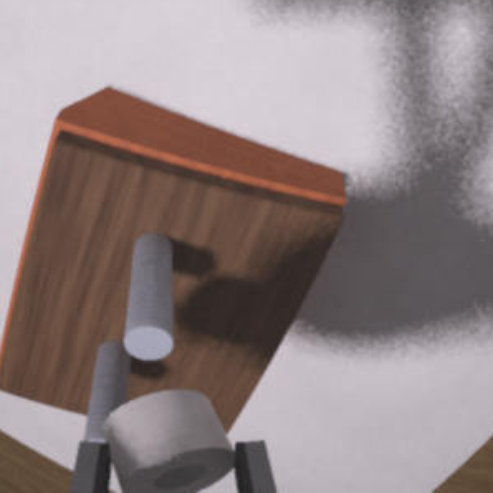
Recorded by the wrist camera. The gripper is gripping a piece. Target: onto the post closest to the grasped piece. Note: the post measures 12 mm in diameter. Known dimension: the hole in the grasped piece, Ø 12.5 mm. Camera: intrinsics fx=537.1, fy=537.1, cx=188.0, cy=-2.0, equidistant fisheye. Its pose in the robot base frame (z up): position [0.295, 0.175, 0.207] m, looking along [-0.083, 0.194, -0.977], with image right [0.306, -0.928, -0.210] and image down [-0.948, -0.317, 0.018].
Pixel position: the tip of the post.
(148, 343)
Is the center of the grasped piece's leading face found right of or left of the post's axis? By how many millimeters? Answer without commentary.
Right, 2.6 mm
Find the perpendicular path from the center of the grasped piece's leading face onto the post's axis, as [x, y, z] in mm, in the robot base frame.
[14.8, 6.4, 1.7]
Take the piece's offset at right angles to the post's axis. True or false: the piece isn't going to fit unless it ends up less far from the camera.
True
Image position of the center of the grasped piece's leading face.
(156, 419)
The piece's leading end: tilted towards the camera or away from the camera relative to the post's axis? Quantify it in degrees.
Towards, 8°
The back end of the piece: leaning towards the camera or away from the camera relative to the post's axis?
Away
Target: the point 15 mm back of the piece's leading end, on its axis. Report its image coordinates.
(176, 467)
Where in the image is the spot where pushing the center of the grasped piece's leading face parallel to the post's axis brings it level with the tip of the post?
(157, 385)
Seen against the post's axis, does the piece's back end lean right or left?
Right
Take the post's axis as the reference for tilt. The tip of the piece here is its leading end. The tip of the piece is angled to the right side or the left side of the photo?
It is angled to the left side.
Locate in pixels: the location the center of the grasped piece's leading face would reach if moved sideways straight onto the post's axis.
(146, 378)
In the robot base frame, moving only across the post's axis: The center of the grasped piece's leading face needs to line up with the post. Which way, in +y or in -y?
+y
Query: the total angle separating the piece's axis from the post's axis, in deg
20°
